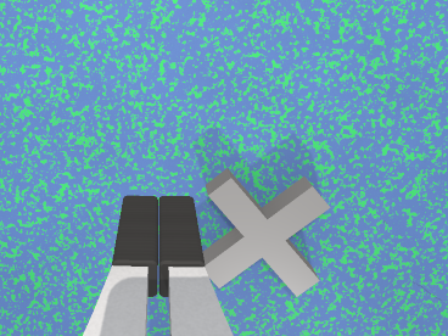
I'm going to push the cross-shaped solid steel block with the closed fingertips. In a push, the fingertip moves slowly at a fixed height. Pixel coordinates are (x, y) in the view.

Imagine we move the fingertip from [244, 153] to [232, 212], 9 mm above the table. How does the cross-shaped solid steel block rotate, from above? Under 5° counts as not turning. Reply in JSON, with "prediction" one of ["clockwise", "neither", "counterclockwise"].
{"prediction": "counterclockwise"}
